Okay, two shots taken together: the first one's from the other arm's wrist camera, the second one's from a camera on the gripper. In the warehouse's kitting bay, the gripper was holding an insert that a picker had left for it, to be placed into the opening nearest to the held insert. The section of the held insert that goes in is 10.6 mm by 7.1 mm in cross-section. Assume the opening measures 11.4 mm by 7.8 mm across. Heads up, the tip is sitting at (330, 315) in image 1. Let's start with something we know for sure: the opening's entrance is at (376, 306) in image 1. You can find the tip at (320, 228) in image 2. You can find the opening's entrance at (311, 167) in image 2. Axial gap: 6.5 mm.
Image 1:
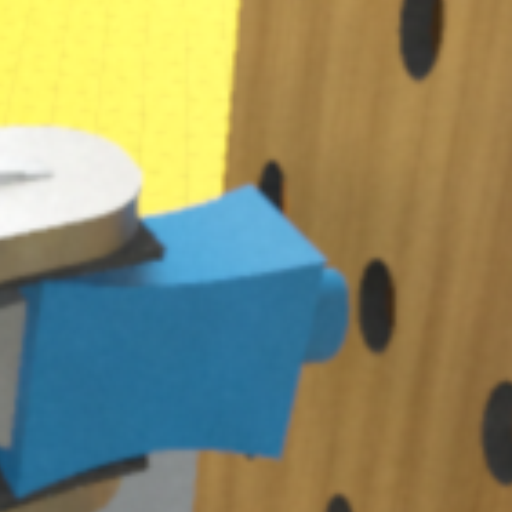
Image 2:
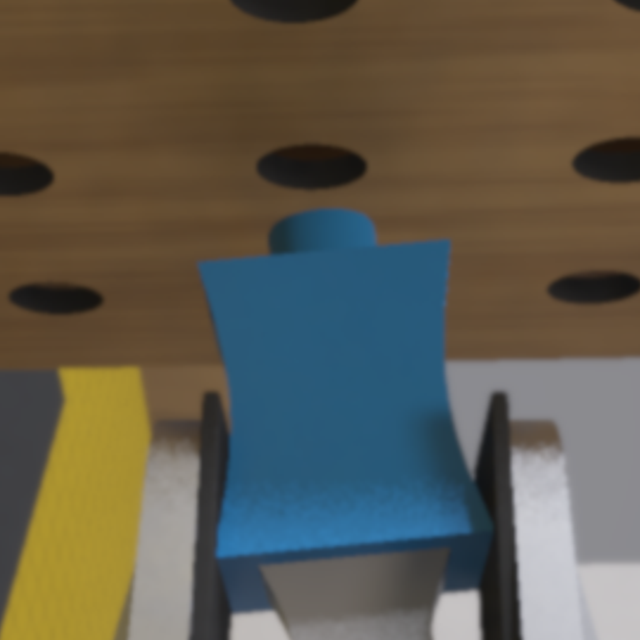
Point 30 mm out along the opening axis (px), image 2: (308, 438)
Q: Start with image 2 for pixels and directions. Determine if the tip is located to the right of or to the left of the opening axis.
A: Right
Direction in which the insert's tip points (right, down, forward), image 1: [0.89, -0.10, 0.45]
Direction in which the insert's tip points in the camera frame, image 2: [-0.10, -0.90, 0.42]
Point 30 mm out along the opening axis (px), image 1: (117, 355)
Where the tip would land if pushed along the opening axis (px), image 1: (383, 305)
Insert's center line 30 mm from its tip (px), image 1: (63, 342)
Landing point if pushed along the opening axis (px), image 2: (321, 174)
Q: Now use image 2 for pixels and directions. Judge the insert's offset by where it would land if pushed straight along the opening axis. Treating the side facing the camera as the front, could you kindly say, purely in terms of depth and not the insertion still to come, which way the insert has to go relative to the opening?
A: Toward the front
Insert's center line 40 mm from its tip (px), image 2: (359, 615)
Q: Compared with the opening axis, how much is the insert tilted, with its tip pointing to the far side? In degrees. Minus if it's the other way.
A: 0
